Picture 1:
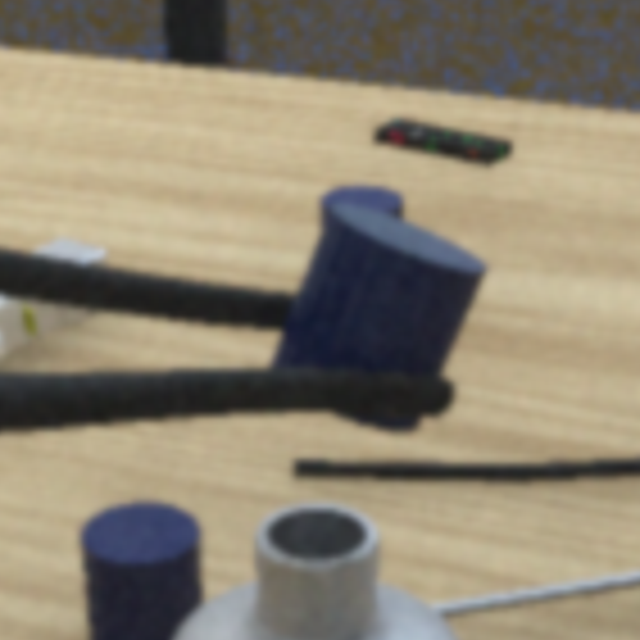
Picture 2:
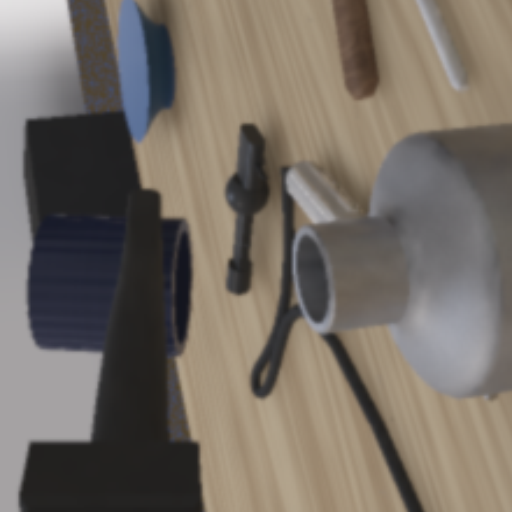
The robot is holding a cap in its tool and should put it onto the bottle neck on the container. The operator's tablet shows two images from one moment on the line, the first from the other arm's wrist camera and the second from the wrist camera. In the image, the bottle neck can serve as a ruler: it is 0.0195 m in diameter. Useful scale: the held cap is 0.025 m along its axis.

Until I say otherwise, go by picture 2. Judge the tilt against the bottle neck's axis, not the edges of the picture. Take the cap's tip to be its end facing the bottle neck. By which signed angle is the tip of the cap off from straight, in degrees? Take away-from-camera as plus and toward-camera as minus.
-21°

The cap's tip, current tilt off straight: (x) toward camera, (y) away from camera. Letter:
x

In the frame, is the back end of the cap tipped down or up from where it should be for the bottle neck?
up

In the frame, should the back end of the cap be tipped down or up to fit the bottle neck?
down

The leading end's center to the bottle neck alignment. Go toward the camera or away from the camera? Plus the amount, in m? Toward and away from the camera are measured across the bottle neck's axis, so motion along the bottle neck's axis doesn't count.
0.0043 m toward

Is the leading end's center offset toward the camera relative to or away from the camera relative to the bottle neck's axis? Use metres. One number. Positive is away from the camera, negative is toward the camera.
+0.0043

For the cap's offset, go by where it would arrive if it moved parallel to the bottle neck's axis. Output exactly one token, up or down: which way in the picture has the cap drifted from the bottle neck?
up

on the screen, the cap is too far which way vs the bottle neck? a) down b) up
b

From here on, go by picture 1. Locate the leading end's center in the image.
[344, 396]

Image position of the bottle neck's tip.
[316, 533]

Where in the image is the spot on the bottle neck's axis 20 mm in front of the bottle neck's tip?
[317, 418]

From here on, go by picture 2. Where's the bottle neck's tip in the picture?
[311, 278]

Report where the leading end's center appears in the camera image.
[183, 286]

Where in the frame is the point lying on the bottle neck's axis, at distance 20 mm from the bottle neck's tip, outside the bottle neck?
[203, 292]

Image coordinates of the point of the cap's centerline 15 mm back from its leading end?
[101, 283]

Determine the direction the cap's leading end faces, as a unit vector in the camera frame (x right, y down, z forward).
[0.98, 0.01, -0.18]

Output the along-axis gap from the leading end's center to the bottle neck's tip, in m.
0.0225

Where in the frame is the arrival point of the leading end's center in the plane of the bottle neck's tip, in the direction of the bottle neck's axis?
[302, 271]

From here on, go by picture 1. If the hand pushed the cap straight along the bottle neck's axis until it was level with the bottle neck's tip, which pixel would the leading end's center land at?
[342, 526]

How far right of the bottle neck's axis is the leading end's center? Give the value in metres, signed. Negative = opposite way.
+0.0039

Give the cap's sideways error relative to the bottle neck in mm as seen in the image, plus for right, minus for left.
+3.9 mm
